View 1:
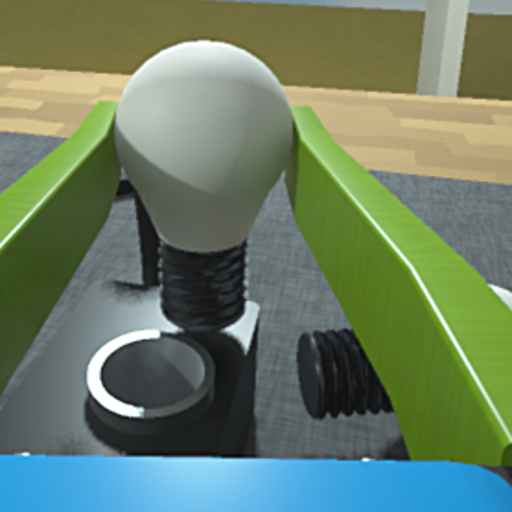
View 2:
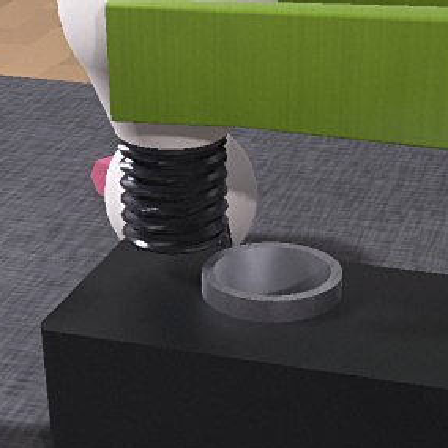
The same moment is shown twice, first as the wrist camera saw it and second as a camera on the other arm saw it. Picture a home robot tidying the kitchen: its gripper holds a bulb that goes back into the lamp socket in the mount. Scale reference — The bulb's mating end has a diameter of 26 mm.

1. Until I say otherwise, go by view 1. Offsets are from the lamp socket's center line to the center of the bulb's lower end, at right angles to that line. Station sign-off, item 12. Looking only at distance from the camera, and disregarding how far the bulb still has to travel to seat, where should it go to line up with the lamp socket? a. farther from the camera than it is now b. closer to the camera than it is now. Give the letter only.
b
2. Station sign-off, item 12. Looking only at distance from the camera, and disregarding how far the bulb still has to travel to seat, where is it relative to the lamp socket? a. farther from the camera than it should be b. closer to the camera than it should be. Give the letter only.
a
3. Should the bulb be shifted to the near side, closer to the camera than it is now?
Yes
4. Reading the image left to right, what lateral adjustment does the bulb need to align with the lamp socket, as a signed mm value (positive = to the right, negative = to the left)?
-14 mm
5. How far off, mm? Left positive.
-14 mm
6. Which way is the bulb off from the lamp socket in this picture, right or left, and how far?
Right, 14 mm
